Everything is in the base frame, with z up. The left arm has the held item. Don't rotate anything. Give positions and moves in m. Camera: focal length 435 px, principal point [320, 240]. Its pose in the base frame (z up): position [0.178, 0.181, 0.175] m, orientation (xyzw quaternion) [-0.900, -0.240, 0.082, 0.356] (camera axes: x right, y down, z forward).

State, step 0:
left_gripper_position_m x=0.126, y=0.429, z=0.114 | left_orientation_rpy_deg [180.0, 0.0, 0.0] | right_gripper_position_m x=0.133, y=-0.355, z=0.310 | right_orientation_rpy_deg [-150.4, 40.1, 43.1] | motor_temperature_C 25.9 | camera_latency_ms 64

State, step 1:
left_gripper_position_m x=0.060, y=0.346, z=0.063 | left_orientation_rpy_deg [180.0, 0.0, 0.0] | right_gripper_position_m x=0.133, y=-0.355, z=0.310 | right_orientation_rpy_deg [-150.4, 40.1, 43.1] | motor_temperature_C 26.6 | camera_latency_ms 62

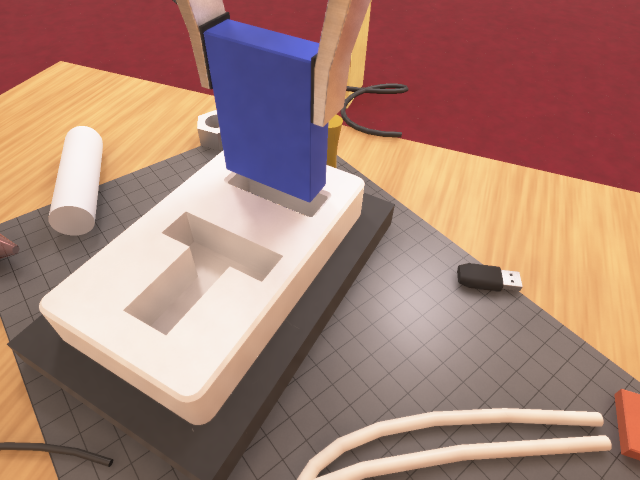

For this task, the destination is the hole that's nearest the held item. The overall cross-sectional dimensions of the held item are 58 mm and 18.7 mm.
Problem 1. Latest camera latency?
62 ms
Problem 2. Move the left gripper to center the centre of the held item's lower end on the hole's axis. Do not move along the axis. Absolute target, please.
x=0.060, y=0.346, z=0.063
